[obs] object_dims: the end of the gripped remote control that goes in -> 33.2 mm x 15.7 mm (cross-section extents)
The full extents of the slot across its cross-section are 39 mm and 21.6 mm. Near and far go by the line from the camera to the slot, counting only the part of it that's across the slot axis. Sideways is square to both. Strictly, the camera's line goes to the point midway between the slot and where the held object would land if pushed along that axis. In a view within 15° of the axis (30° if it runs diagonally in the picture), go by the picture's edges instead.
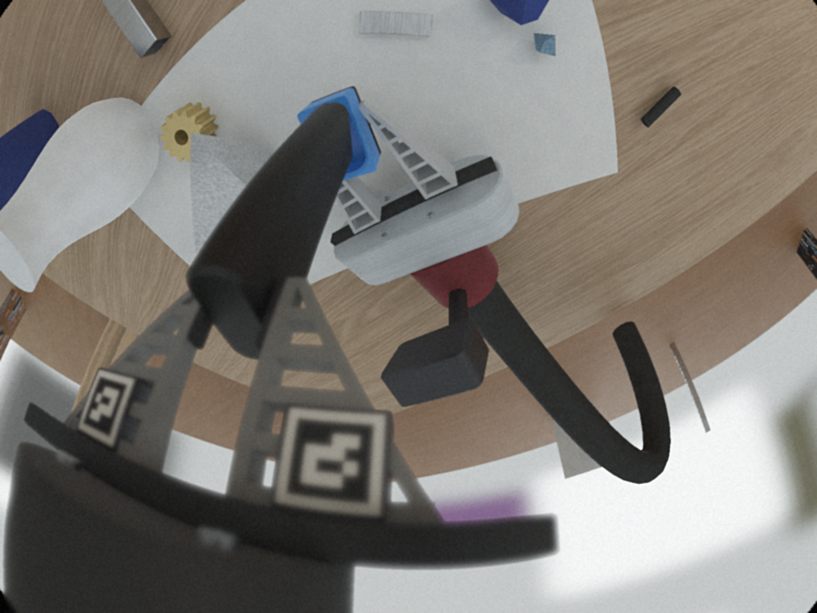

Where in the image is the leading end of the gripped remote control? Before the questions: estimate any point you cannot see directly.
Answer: x=334, y=134
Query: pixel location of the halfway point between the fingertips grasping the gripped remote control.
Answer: x=252, y=284
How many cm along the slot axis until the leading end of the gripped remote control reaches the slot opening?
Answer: 1.1 cm
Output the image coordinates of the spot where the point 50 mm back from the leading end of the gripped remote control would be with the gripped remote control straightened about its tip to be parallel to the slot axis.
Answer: x=301, y=186
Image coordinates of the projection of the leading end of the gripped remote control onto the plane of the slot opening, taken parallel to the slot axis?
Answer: x=339, y=127
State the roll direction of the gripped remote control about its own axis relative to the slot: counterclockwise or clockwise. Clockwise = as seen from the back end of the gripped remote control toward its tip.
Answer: clockwise
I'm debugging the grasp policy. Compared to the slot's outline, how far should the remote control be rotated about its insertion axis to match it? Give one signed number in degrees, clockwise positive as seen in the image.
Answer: -17°
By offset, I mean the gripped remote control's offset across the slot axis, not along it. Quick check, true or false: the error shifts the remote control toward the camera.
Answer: True
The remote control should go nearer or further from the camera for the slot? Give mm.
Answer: Further, 8 mm.
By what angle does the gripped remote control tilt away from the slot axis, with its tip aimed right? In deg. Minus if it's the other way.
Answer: 0
